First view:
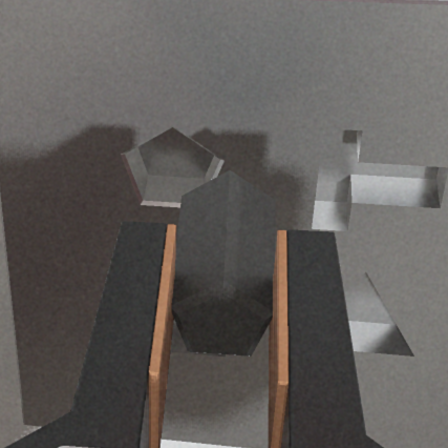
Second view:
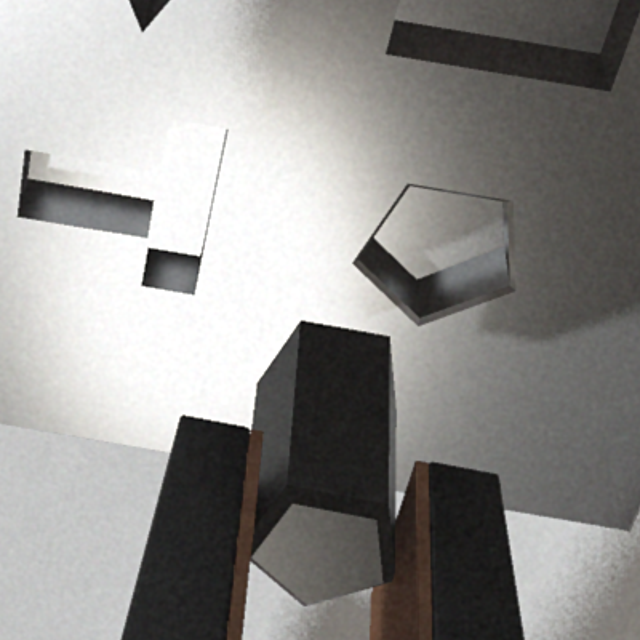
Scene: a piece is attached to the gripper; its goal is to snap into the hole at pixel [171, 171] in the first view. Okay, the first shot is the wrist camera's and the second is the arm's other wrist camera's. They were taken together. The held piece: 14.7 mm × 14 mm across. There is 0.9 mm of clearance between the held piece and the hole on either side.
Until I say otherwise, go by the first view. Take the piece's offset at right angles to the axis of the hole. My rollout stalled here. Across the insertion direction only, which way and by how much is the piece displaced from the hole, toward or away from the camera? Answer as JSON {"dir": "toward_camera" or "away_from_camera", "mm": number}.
{"dir": "toward_camera", "mm": 6.7}
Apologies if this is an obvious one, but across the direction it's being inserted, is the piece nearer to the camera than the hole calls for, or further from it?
nearer
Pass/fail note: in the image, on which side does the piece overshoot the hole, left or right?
Right
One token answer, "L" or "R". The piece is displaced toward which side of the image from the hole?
R
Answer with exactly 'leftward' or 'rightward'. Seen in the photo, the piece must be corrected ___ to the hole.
leftward
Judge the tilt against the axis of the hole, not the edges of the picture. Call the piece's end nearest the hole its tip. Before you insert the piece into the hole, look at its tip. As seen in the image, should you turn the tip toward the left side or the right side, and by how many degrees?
The right side, 1.8 degrees
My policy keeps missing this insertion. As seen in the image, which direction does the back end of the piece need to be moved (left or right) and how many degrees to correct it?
Left, 1.8 degrees
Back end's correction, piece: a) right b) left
b
